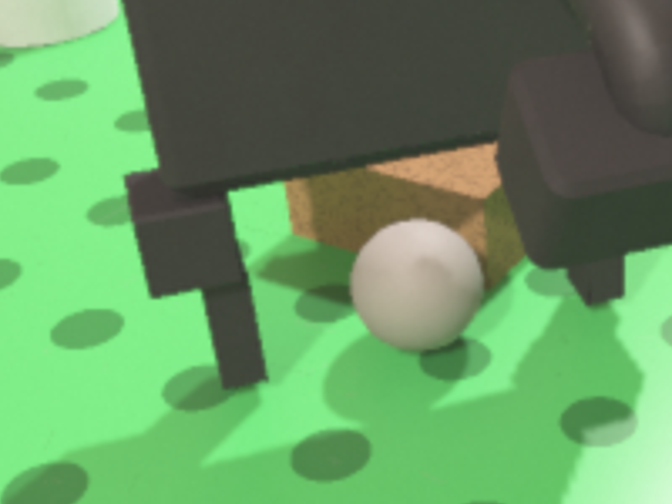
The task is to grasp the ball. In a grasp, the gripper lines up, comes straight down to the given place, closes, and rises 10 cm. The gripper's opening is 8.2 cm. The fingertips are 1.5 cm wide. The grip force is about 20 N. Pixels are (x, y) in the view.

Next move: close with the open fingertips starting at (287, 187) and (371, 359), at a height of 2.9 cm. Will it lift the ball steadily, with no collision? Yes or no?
No
